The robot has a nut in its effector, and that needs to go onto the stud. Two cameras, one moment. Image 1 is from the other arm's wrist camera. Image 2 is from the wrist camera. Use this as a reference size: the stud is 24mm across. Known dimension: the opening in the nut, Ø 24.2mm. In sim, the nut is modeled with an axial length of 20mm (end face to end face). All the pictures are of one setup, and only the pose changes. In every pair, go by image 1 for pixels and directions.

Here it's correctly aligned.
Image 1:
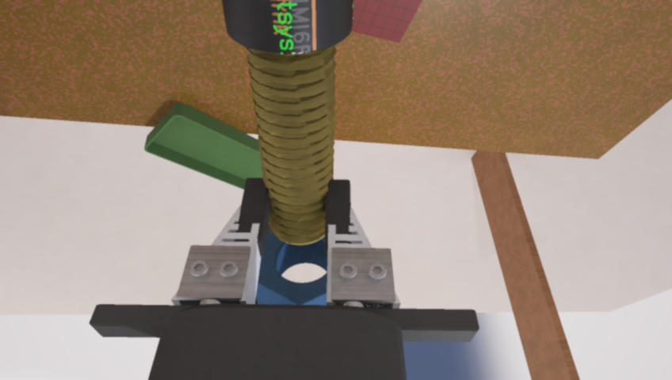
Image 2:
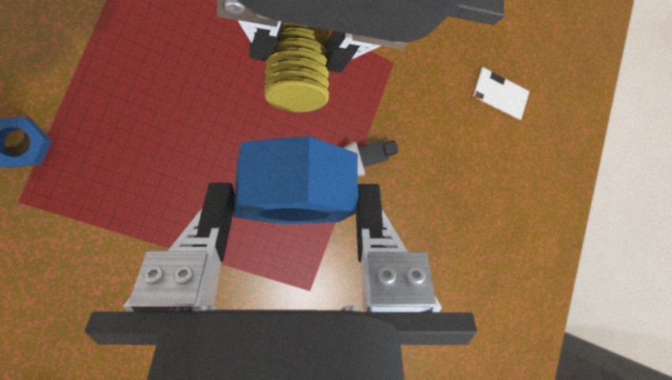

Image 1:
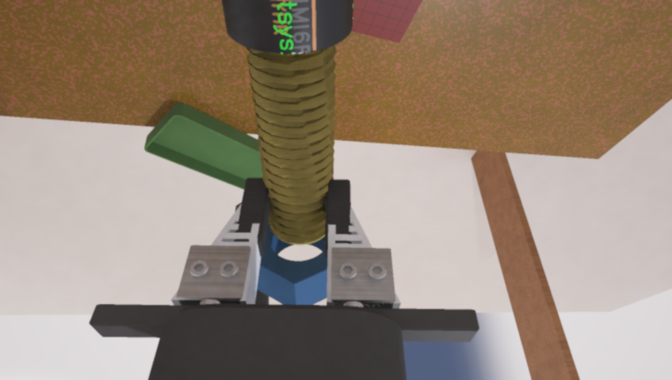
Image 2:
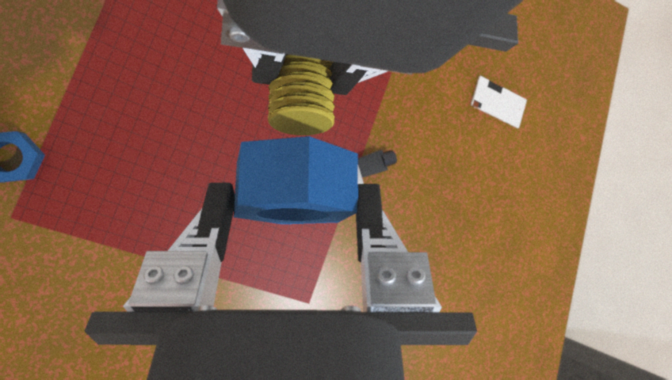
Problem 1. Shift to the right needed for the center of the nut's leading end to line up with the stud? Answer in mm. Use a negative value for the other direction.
1.1
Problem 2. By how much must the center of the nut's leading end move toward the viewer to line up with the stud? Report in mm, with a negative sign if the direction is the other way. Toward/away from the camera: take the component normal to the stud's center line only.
2.9
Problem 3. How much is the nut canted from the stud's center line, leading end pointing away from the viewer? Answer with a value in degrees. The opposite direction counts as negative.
-1
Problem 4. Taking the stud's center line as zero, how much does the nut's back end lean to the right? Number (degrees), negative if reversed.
0
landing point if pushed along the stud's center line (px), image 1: [298, 216]
